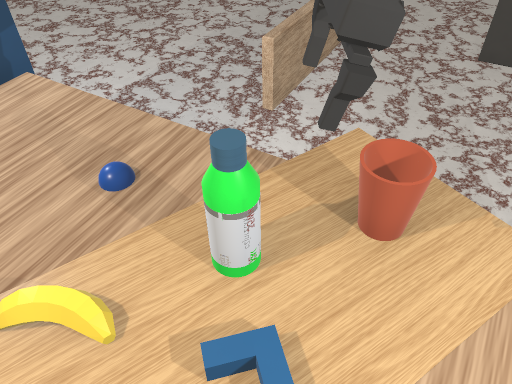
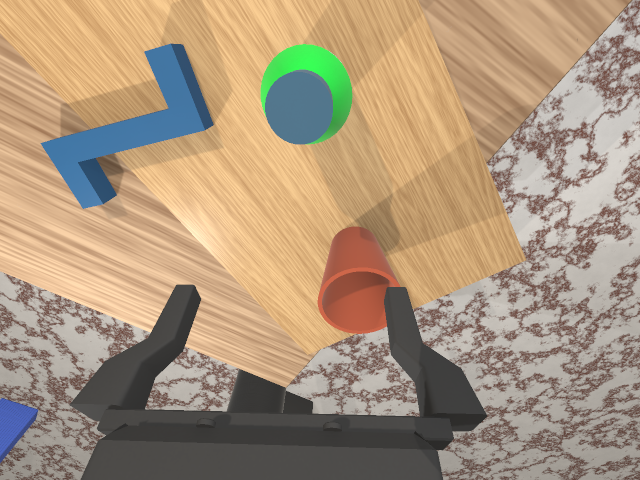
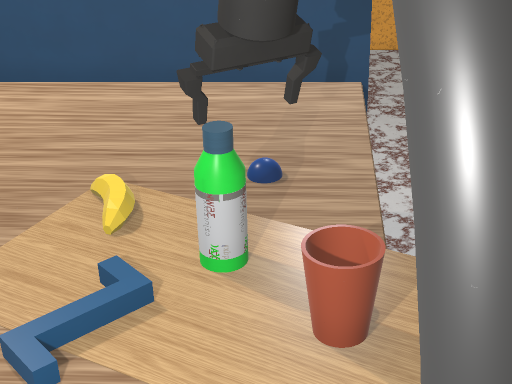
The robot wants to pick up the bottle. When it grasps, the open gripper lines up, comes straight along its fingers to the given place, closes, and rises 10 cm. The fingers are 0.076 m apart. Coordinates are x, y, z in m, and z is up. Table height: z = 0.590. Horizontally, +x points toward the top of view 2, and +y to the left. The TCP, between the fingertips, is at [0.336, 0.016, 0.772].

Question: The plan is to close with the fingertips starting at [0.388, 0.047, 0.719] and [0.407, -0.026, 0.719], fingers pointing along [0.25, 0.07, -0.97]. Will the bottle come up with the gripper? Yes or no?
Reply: Yes
